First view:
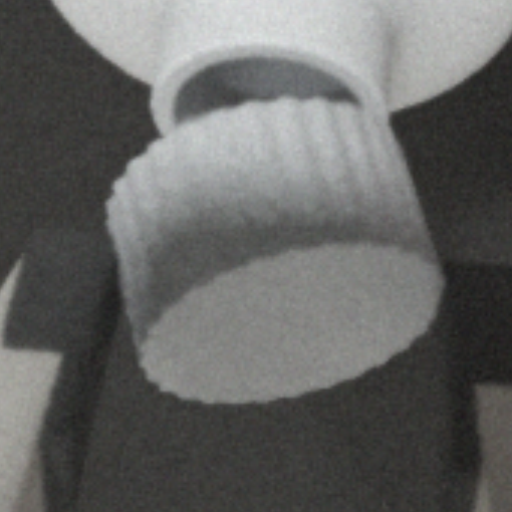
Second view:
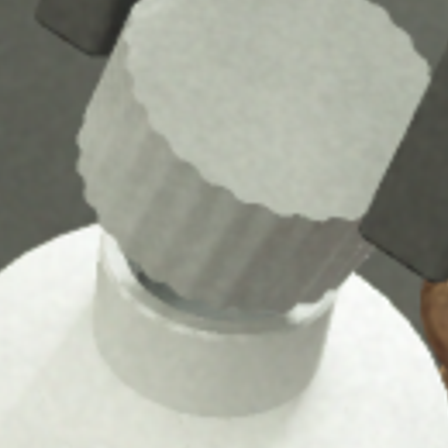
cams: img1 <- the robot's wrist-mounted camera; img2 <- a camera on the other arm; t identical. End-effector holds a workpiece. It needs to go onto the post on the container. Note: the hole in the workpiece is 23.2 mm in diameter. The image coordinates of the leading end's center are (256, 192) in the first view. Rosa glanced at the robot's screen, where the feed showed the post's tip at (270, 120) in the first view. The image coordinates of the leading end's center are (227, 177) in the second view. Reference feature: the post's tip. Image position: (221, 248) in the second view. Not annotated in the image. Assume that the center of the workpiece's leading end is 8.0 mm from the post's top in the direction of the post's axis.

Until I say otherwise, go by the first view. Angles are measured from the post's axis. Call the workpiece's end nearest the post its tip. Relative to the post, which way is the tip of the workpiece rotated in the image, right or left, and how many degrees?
Left, 18 degrees
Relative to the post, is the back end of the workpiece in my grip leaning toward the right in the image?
Yes
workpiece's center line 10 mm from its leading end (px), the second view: (268, 109)
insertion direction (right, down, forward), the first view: [0.03, -0.90, 0.44]
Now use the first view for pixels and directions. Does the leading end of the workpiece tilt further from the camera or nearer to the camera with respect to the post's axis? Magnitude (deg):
0°
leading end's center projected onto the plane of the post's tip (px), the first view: (263, 120)
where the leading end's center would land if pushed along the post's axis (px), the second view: (215, 245)
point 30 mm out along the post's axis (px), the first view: (244, 414)
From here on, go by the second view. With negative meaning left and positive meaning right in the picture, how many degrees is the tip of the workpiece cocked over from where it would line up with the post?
-14°
